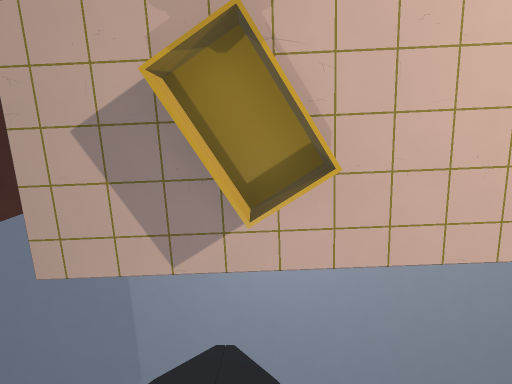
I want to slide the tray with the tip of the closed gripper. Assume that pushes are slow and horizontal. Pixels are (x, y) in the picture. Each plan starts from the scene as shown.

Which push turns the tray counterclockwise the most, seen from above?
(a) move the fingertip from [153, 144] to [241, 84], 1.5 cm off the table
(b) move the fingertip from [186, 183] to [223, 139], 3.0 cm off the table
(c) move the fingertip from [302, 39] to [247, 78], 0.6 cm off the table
(c)

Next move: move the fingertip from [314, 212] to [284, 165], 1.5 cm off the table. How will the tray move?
It slides along with almost no turn.

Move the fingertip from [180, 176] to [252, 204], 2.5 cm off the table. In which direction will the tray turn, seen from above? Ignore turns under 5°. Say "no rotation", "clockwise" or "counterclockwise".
counterclockwise

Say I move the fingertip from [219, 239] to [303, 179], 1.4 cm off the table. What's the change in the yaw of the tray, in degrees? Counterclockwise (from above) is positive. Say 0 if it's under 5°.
36

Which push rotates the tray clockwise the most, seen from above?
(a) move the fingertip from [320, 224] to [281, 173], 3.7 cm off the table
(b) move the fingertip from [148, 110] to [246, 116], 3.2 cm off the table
(b)

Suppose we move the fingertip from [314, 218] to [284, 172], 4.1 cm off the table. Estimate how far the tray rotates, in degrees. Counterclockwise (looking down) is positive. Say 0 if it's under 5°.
0
